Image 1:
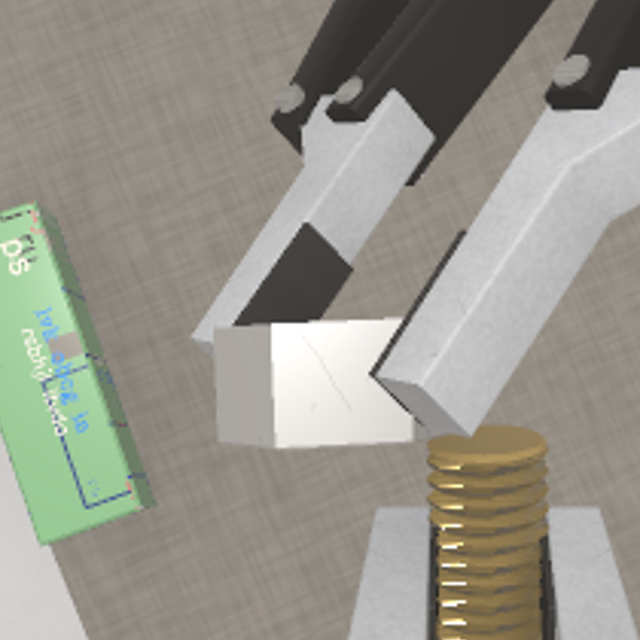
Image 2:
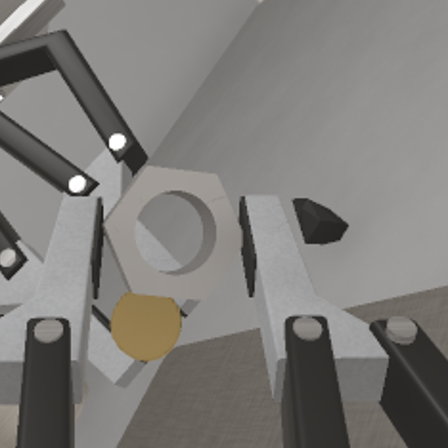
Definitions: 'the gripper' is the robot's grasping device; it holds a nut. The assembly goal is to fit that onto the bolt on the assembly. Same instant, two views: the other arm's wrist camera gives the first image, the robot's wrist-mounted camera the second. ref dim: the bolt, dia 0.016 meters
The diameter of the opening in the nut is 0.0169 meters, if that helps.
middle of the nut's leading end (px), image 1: [344, 437]
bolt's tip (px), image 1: [486, 438]
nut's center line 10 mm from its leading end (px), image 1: [340, 353]
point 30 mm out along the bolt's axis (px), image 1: [482, 203]
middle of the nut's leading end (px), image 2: [165, 232]
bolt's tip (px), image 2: [145, 323]
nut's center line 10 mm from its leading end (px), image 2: [173, 232]
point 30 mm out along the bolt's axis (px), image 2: [142, 325]
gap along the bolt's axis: 0.33 cm
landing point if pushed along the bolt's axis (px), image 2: [165, 233]
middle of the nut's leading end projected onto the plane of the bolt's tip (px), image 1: [345, 463]

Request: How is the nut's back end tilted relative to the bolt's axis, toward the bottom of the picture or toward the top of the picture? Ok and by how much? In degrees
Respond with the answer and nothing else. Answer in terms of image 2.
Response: down, 6 deg

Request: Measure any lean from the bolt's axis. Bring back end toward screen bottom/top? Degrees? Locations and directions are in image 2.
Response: Toward screen top, 6°

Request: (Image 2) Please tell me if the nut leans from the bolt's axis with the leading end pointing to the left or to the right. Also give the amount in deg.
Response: left, 8 deg

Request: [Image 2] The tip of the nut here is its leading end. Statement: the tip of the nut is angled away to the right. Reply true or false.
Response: false

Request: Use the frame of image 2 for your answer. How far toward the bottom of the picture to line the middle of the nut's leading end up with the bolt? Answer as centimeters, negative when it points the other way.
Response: 1.92

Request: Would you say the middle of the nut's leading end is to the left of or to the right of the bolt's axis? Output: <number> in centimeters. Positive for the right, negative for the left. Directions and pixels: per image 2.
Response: 0.44

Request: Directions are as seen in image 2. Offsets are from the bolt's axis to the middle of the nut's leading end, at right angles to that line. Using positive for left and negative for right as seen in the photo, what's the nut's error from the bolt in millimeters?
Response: -4.4 mm
